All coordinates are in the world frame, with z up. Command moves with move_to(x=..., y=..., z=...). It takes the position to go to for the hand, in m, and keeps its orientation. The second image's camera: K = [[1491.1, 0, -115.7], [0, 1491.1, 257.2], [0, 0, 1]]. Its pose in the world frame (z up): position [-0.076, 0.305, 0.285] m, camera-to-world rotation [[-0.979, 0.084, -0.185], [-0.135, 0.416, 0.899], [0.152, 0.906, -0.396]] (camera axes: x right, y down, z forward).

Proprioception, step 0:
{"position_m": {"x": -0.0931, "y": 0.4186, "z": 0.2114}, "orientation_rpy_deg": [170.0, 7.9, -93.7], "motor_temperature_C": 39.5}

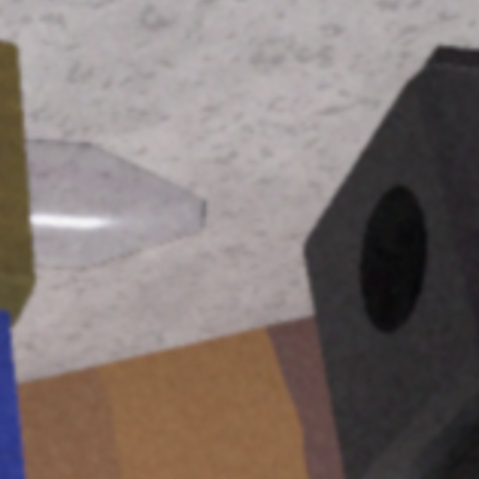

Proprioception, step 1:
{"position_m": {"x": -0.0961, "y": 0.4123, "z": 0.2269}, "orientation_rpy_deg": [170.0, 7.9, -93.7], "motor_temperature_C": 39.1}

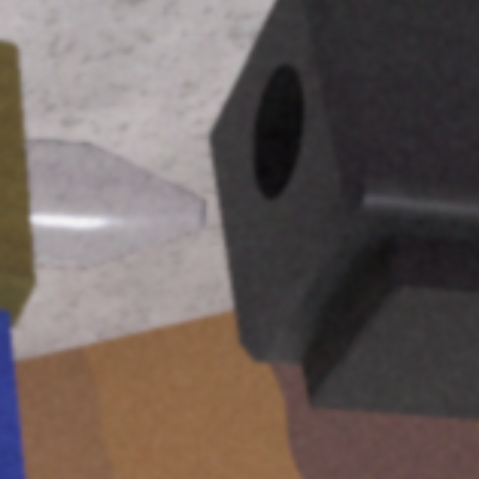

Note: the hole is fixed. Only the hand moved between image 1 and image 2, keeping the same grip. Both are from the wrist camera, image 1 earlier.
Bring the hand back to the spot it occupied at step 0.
move_to(x=-0.0931, y=0.4186, z=0.2114)

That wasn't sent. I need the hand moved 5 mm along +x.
move_to(x=-0.0911, y=0.4123, z=0.2269)

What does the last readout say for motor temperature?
39.1 C
